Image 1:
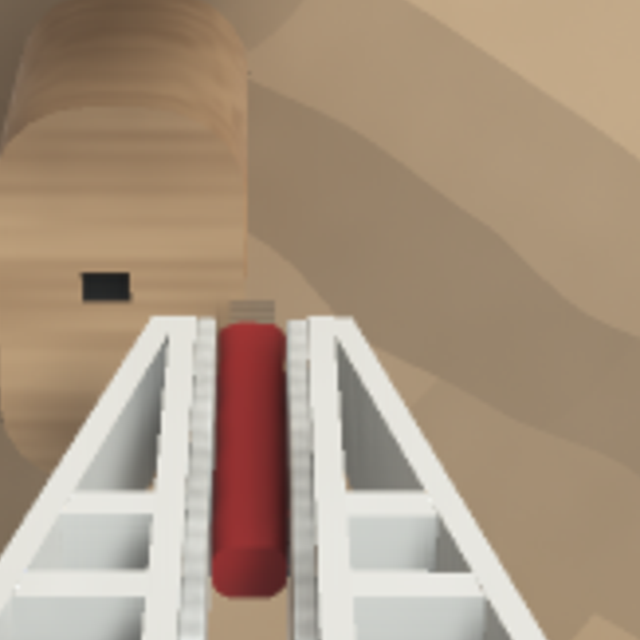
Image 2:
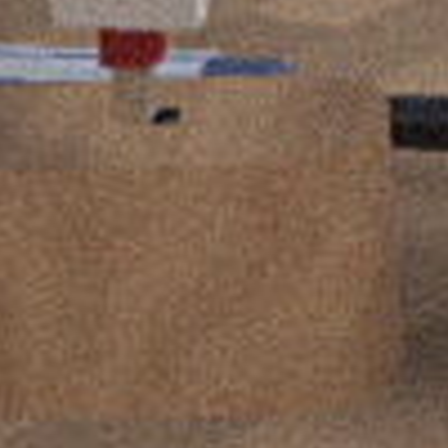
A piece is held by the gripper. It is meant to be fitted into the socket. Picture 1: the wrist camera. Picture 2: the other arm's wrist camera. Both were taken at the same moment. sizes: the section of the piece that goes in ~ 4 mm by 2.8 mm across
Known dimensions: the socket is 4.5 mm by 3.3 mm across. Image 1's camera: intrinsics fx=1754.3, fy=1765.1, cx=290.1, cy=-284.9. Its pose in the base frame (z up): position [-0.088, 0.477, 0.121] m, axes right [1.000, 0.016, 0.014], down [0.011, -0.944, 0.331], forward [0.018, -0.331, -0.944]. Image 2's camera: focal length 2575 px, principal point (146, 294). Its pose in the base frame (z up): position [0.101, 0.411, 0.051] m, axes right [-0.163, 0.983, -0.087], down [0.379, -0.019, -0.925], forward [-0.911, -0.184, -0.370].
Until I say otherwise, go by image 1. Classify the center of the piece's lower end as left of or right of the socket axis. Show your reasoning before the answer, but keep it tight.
Leading end at (252, 312), socket at (106, 287)
Gap along the axis ≈ 4.3 mm
Pushed straight in, it lands at (252, 282)
Its miss has a component of 145.6 px right
Scale that way ≈ 10.73 px/mm
Offset = 145.6 / 10.73 = 13.6 mm
Answer: right
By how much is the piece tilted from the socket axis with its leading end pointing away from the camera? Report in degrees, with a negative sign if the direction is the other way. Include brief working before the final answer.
Leading end at (252, 312)
30 mm back along its center line: (249, 561)
If it were straight, that would be at (249, 574)
The difference has a component of 12.9 px closer to the camera
At about 10.58 px/mm, that's 12.9 / 10.58 = 1.2 mm
Its back end leans asin(1.2 / 30) = 2° that way, so its leading end points farther from the camera
Answer: 2
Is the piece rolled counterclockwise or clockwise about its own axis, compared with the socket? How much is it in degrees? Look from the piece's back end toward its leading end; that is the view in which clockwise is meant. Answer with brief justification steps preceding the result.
Across its leading end, its midline runs from (230, 312) to (274, 312)
Matched to the socket, that would run from (230, 312) to (274, 312)
So it's rolled about 0°
Answer: 0°
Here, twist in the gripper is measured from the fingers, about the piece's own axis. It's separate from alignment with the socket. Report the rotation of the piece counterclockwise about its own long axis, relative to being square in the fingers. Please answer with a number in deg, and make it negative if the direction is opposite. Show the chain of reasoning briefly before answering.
Across its leading end, its midline runs from (230, 312) to (274, 312)
Square in the fingers, that would run from (230, 312) to (274, 312)
So it's rolled about 0°
Answer: 0
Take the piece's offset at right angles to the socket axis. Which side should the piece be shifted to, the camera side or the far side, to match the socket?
The far side, 1.5 mm.
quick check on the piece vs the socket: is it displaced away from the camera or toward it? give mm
toward the camera, 1.5 mm
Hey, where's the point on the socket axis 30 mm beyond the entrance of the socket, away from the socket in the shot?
(72, 536)
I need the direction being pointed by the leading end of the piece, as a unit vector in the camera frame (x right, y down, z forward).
[-0.01, -0.29, 0.96]
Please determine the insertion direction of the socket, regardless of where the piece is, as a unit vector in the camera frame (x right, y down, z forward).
[-0.01, -0.33, 0.94]
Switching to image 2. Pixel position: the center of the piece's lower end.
(135, 118)
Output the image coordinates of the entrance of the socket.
(159, 115)
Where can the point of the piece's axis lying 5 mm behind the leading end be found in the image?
(132, 57)
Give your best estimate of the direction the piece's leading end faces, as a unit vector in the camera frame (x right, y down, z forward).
[0.05, 0.92, 0.38]
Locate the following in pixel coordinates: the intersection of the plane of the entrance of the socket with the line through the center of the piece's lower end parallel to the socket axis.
(140, 170)
